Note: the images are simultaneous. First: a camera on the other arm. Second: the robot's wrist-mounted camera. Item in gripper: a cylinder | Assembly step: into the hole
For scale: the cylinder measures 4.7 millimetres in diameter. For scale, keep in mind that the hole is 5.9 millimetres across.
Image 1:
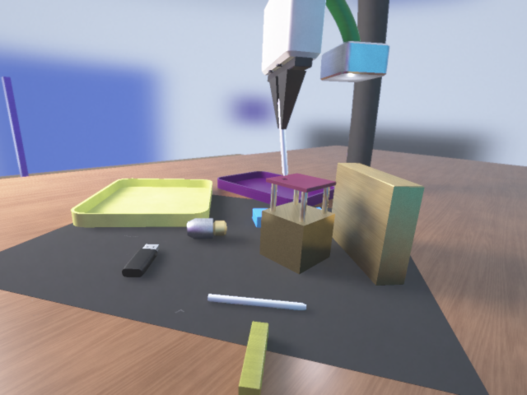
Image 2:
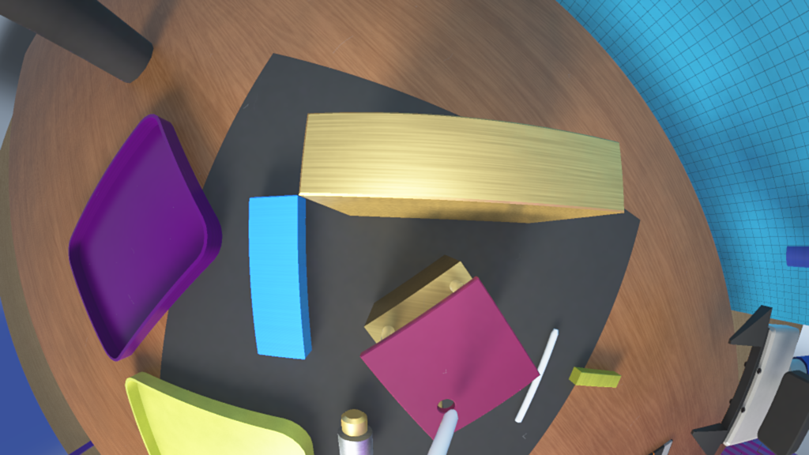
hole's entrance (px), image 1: [285, 179]
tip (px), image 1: [285, 175]
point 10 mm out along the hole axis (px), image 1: [286, 167]
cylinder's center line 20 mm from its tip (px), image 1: [284, 152]
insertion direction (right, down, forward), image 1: [-0.05, 0.96, 0.28]
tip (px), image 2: [452, 412]
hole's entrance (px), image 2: [446, 406]
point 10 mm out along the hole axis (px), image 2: [451, 423]
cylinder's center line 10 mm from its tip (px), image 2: [445, 431]
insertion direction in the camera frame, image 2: [-0.01, 0.03, 1.00]
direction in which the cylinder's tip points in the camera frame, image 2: [0.33, -0.02, 0.94]
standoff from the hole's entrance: 3 mm
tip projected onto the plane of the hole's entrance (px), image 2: [450, 407]
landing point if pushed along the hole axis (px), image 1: [285, 179]

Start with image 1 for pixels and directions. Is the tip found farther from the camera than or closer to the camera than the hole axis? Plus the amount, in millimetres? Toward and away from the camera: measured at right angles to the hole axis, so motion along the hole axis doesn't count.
2 mm closer

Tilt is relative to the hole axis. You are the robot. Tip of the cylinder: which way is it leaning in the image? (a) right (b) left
a

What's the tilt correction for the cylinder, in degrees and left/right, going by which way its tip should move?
8° left

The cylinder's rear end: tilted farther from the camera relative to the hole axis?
yes

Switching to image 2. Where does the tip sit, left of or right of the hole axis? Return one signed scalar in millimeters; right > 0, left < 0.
1

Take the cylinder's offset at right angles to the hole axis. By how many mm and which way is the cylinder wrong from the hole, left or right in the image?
1 mm right
